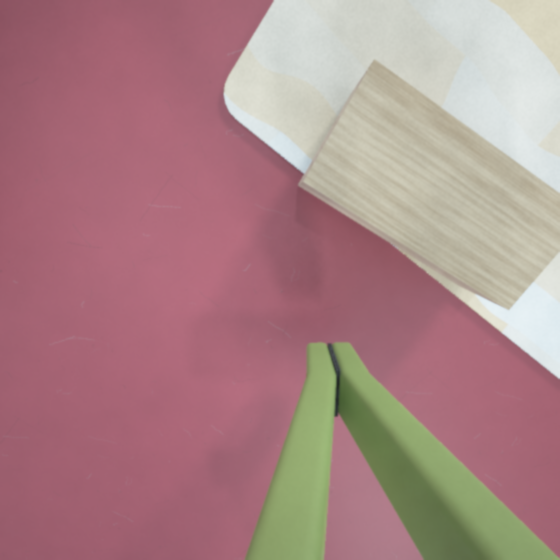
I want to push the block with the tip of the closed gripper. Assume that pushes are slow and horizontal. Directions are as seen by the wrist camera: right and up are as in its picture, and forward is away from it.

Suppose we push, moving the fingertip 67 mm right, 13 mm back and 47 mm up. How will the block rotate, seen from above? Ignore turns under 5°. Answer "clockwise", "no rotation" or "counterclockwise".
counterclockwise

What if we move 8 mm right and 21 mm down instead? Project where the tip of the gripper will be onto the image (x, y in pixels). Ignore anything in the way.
(345, 411)

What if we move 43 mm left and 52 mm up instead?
(228, 243)

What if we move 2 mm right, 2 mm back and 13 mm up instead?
(334, 334)

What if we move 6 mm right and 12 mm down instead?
(342, 391)
